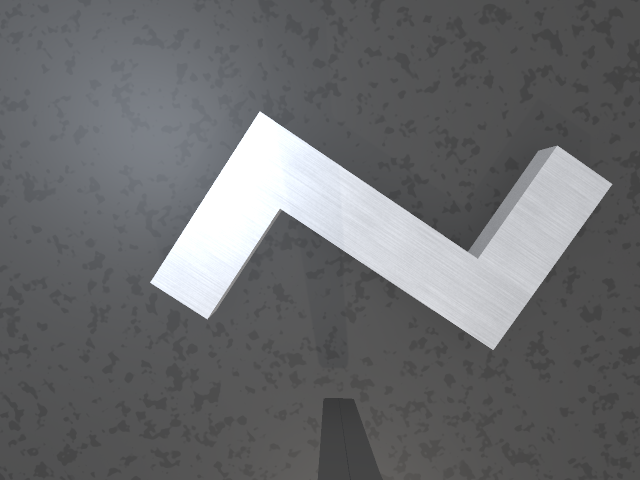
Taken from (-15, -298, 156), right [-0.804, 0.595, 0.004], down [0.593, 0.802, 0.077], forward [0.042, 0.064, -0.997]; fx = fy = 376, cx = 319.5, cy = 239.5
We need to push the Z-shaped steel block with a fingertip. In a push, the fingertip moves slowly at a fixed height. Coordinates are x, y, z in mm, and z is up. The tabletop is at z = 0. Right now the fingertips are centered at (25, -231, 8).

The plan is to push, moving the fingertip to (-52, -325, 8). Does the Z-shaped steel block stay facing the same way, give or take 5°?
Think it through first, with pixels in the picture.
The push goes from (338, 402) to (354, 96).
In the picture, it goes mostly up.
The center of mass is at (377, 232).
The push's line passes left of the center of mass.
Pushing up, left of the center of mass, turns it clockwise.
Answer: No.

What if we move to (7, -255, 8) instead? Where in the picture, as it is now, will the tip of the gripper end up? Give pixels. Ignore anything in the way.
(337, 329)

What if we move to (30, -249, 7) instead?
(302, 373)

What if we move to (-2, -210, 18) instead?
(428, 417)
